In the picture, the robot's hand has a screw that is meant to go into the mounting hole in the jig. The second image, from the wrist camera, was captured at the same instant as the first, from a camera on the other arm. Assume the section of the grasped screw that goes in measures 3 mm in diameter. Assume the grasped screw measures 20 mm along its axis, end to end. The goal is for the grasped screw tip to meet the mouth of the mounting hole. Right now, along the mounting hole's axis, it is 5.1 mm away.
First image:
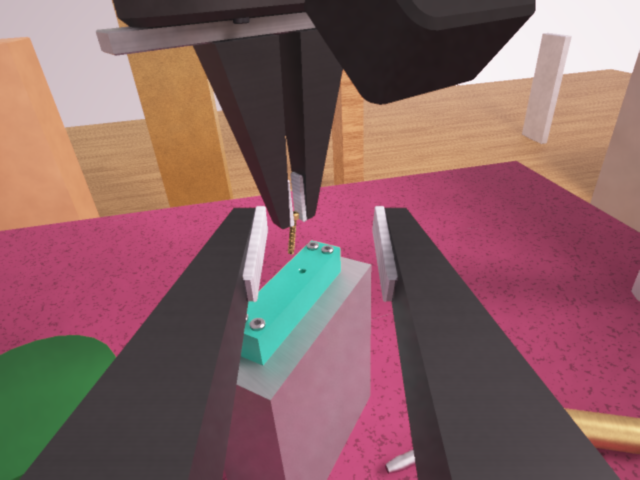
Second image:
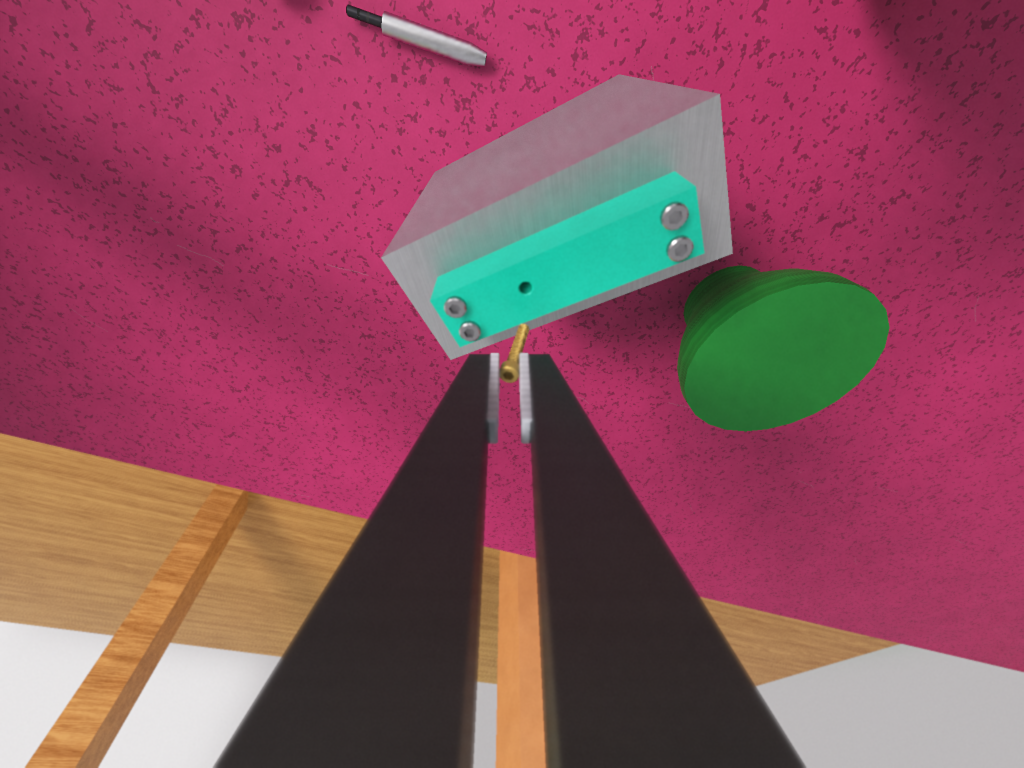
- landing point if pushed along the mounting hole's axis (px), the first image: (291, 262)
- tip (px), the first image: (290, 253)
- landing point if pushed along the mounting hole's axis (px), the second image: (523, 318)
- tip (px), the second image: (523, 328)
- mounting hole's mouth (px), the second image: (525, 288)
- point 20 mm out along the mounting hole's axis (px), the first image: (298, 232)
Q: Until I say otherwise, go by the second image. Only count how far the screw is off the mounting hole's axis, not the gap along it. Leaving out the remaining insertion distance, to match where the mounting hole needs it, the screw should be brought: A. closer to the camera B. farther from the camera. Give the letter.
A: A
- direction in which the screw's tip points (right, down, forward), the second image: [0.20, -0.64, 0.74]
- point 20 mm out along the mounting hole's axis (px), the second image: (528, 330)
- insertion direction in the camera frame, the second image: [0.00, -0.65, 0.76]
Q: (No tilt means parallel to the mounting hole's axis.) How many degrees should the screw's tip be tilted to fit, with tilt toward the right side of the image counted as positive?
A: -12°
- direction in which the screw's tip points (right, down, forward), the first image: [-0.10, 0.91, 0.41]
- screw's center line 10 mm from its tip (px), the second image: (516, 350)
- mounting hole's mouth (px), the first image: (301, 270)
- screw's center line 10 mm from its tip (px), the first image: (292, 233)
